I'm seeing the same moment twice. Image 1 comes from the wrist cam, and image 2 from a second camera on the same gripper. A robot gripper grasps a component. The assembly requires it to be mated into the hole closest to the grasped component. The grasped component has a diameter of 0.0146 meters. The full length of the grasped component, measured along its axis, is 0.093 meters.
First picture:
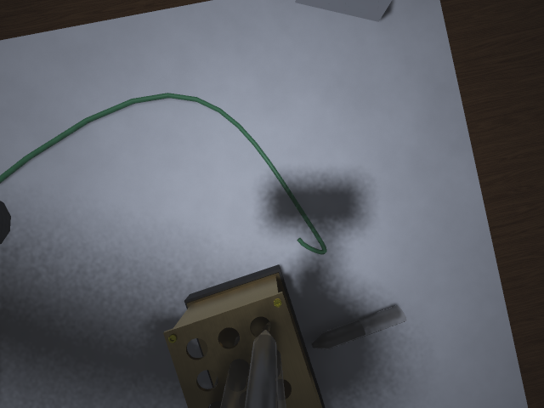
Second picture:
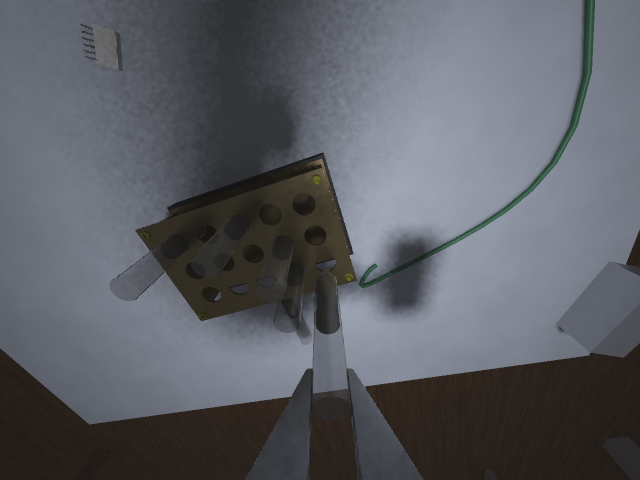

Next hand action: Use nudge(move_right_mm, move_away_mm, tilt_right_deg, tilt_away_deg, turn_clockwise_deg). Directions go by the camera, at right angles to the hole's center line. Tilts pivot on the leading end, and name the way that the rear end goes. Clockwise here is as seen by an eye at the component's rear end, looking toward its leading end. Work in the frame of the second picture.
nudge(0.0, -3.4, 0, 2, 0)
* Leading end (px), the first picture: [265, 332]
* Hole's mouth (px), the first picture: [260, 327]
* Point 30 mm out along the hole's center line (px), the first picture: [259, 359]
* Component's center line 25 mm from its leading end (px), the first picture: [263, 361]
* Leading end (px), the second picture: [325, 271]
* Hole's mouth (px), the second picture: [325, 263]
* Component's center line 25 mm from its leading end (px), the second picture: [326, 293]
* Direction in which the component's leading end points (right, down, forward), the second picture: [0.00, -0.41, 0.91]
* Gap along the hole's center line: 6.1 mm
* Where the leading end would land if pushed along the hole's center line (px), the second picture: [325, 267]
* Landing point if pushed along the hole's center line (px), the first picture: [265, 327]

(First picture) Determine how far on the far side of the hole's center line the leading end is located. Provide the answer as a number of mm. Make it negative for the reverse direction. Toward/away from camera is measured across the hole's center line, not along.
-0.2
